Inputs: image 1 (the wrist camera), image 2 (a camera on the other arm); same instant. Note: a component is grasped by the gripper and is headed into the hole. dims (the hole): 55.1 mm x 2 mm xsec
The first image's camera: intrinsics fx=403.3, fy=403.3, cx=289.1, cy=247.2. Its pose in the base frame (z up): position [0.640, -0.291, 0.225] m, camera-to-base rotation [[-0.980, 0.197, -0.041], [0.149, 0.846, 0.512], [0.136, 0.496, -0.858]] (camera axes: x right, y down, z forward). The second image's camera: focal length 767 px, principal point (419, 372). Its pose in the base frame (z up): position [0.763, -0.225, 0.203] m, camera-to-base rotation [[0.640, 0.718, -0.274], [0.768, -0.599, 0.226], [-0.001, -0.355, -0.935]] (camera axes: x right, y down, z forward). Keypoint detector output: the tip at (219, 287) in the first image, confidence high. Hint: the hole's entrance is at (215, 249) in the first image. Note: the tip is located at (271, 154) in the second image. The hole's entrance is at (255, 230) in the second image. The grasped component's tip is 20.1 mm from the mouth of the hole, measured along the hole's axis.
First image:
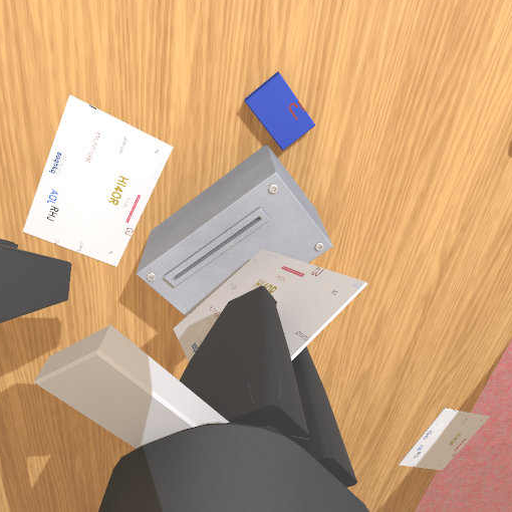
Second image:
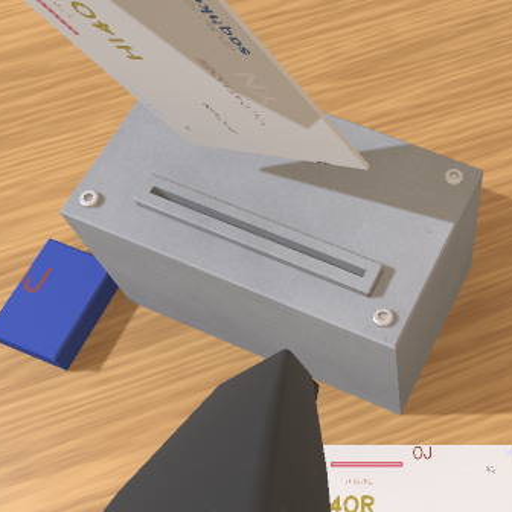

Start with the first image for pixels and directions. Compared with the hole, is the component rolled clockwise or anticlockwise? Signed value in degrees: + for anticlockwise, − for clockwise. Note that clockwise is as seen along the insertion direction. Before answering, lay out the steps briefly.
Across its tip, its midline runs from (176, 327) to (260, 251)
Matched to the hole, that would run from (178, 329) to (259, 249)
So it's rolled about 3° clockwise
=> -3
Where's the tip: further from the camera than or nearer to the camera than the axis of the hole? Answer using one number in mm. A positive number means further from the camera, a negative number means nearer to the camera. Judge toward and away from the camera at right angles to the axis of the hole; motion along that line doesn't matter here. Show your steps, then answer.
The first image: tip at (219, 287), hole at (215, 249)
The second image: tip at (271, 154), hole at (255, 230)
Let g be the gap along the axis, d the offset away from the first image's camera, and s the offset to the right in the first image
s ≈ 2.5 mm
In the first image it looks 17.6 mm out along the axis: 0.5 g + 0.87 d - 0.01 s = 17.6
In the second image it looks 8.6 mm across the axis (right is positive): 1.0 d - 0.04 s = 8.6
Solving: g = 20.1 mm, d = 8.7 mm
=> 8.7
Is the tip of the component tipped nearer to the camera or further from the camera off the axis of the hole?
further
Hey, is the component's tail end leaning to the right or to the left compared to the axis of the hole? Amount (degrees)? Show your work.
Tip at (219, 287)
50 mm back along its center line: (255, 316)
If it were straight, that would be at (218, 370)
The difference has a component of 34.6 px to the right
At about 2.88 px/mm, that's 34.6 / 2.88 = 12.0 mm
Its tail end leans asin(12.0 / 50) = 14° that way, so its tip points to the left
=> 14 degrees right
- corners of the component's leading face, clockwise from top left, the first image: (175, 326), (260, 250), (261, 252), (176, 327)
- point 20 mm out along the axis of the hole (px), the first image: (214, 271)
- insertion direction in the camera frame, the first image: [-0.14, -0.50, 0.86]
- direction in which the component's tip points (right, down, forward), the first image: [-0.40, -0.11, 0.91]
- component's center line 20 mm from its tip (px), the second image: (205, 90)
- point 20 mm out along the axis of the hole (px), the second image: (236, 178)
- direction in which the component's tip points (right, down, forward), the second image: [0.46, 0.37, 0.81]
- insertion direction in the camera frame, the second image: [0.00, 0.36, 0.93]
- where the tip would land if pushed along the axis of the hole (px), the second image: (287, 208)
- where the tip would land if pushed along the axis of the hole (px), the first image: (220, 264)
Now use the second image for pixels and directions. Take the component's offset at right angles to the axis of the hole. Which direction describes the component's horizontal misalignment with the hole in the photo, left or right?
Right
